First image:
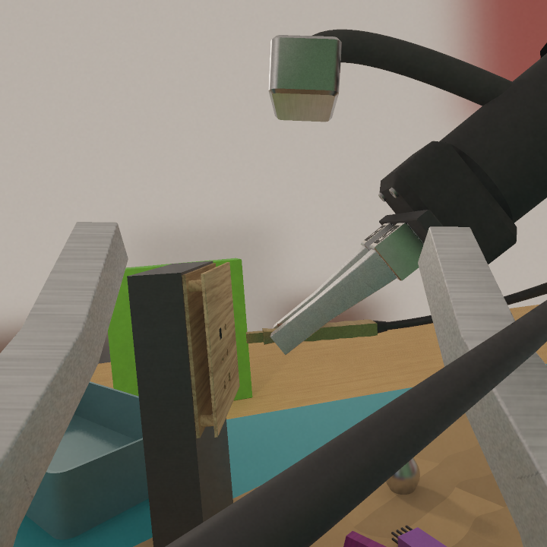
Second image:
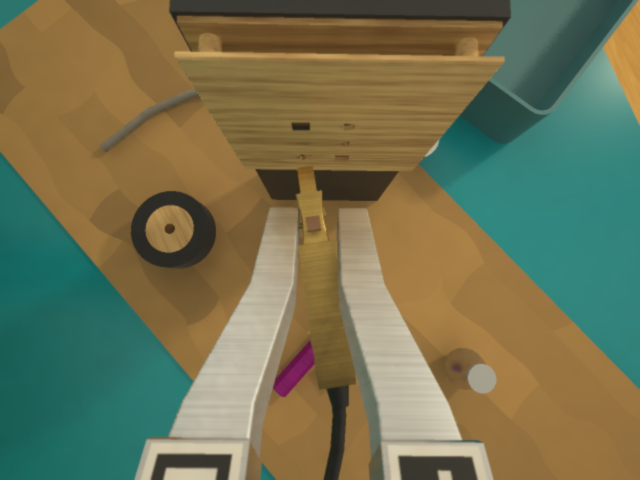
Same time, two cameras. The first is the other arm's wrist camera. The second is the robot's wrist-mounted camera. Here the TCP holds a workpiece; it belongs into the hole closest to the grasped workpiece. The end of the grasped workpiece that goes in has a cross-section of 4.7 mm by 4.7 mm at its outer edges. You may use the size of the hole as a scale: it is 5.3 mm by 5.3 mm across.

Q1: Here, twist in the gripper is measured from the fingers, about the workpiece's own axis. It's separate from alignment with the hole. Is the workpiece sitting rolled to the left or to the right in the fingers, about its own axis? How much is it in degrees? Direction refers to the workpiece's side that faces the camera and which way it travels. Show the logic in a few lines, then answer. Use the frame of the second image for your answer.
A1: Across its leading end, its midline runs from (297, 170) to (312, 168)
Square in the fingers, that would run from (297, 170) to (312, 168)
So it's rolled about 0°
=> 0 degrees

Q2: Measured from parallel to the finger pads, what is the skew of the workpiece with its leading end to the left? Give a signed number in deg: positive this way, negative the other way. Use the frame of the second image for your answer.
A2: 9

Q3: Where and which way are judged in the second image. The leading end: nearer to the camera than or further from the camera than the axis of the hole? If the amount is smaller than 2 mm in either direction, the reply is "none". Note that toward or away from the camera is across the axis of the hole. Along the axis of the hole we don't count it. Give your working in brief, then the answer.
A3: The second image: leading end at (305, 169), hole at (300, 126)
The first image: leading end at (246, 337), hole at (220, 333)
Let g be the gap along the axis, d the offset away from the second image's camera, and s the offset to the right in the second image
s ≈ 1.5 mm
In the second image it looks 12.1 mm out along the axis: 0.91 g + 0.42 d = 12.1
In the first image it looks 2.7 mm across the axis (down is positive): 0.99 d - 0.16 s = 2.7
Solving: g = 11.9 mm, d = 3.0 mm
=> further

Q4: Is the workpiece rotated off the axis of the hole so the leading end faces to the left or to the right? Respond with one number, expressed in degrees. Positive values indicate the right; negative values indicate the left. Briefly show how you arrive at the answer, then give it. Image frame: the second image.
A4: Leading end at (305, 169)
50 mm back along its center line: (330, 338)
If it were straight, that would be at (302, 340)
The difference has a component of 28.2 px to the right
At about 3.53 px/mm, that's 28.2 / 3.53 = 8.0 mm
Its tail end leans asin(8.0 / 50) = 9° that way, so its leading end points to the left
=> -9

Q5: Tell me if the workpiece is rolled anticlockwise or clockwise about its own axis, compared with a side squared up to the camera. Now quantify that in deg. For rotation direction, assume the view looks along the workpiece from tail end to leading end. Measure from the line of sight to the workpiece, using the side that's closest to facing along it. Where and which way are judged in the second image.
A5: Hard to tell from this view: probably between 21 degrees clockwise and 9 degrees anticlockwise. A closer look or another angle would help.
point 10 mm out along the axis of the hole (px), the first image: (241, 332)
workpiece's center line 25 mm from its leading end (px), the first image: (298, 333)
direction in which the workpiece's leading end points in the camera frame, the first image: [-0.99, 0.07, -0.09]
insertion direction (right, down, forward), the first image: [-1.00, 0.07, 0.07]
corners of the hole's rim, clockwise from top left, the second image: (291, 122), (309, 122), (310, 130), (292, 130)
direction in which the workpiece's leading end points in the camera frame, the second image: [-0.15, -0.98, 0.11]
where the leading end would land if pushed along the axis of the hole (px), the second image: (305, 130)
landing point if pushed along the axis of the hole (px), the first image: (221, 339)
